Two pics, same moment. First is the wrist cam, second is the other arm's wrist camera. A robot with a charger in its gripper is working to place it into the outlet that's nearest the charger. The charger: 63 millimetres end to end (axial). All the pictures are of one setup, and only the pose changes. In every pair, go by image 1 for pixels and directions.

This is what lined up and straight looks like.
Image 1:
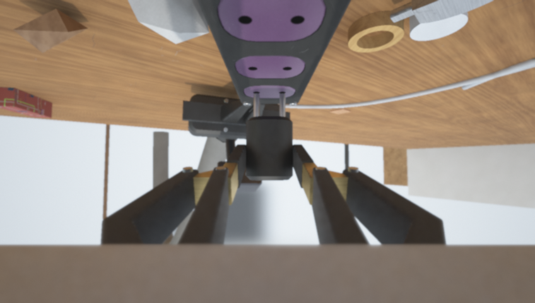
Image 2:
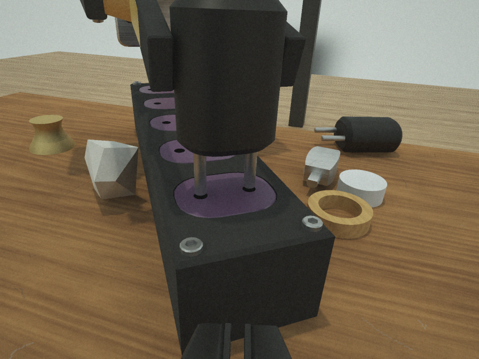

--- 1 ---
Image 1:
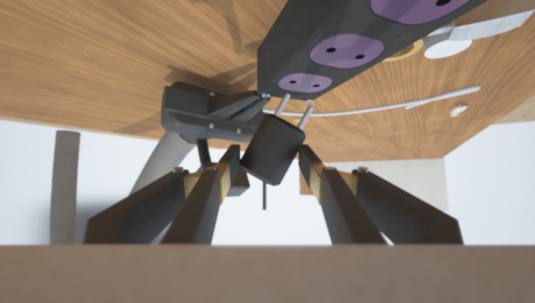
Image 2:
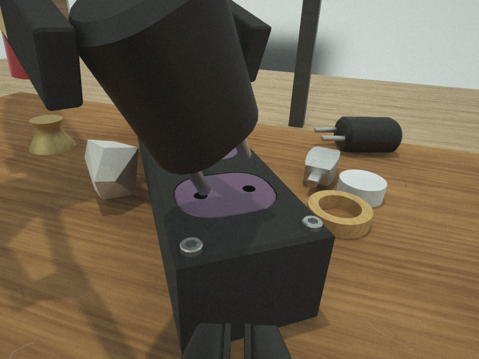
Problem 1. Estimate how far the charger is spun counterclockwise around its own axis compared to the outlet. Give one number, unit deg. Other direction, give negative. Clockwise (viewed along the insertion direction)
19

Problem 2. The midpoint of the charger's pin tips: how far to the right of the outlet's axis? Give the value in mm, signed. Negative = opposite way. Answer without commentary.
-3.8

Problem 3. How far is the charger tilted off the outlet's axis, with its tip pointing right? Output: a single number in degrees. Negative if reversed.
30

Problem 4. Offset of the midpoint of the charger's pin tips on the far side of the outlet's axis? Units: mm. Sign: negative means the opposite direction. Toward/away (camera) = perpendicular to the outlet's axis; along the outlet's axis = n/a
3.4

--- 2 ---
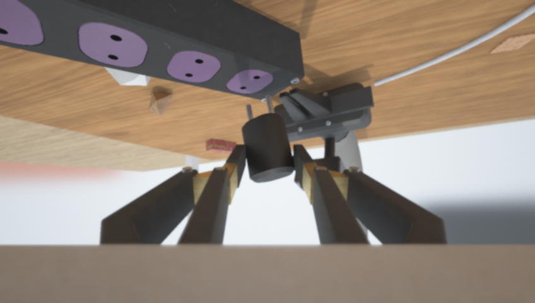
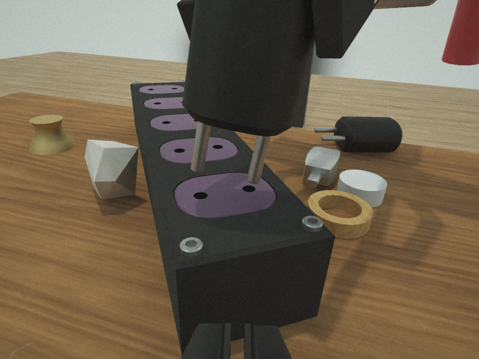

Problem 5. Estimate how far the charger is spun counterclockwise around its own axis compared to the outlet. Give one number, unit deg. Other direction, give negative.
-22

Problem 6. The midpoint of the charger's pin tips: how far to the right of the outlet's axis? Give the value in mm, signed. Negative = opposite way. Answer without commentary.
5.1

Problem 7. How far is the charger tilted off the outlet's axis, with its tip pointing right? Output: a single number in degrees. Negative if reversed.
-5

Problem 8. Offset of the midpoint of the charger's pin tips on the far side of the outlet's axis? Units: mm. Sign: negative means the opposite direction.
7.4

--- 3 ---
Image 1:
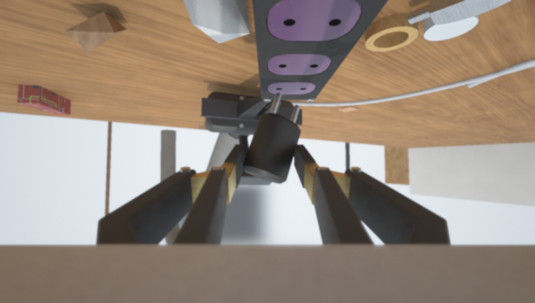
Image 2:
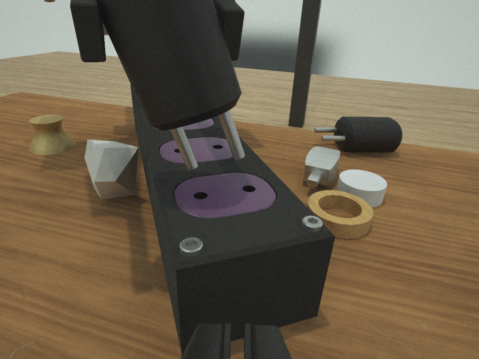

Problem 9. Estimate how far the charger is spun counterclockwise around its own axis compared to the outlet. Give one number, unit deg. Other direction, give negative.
-32

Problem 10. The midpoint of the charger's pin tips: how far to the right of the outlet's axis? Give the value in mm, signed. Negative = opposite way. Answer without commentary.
-2.1

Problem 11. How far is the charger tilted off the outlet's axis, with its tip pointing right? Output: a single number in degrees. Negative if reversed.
17

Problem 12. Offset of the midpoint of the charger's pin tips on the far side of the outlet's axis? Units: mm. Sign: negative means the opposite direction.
-4.6
